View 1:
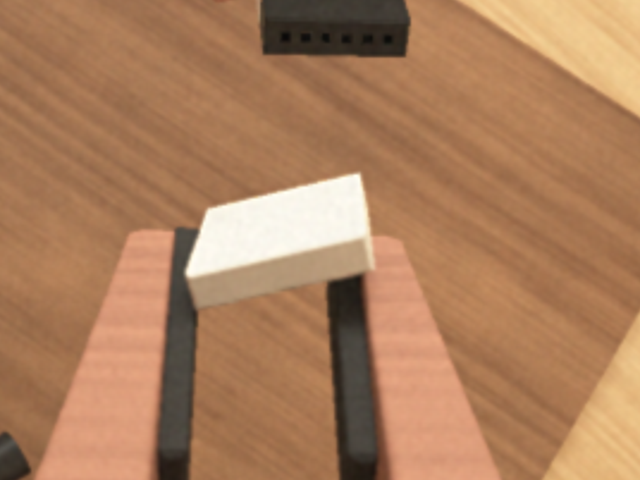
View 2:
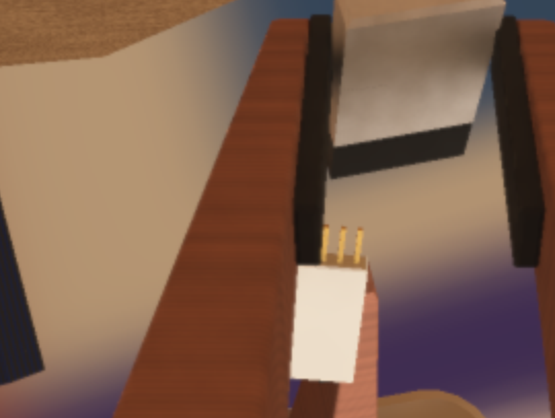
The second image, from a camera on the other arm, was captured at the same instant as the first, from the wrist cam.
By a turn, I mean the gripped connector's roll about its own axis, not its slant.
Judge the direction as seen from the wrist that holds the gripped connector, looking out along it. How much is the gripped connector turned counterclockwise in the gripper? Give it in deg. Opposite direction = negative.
16
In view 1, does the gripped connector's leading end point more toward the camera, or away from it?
away
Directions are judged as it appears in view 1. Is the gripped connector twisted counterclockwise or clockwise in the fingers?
counterclockwise
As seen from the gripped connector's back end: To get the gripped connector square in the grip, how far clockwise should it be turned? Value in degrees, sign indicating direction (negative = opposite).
16
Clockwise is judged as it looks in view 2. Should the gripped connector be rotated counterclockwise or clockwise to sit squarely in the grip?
counterclockwise
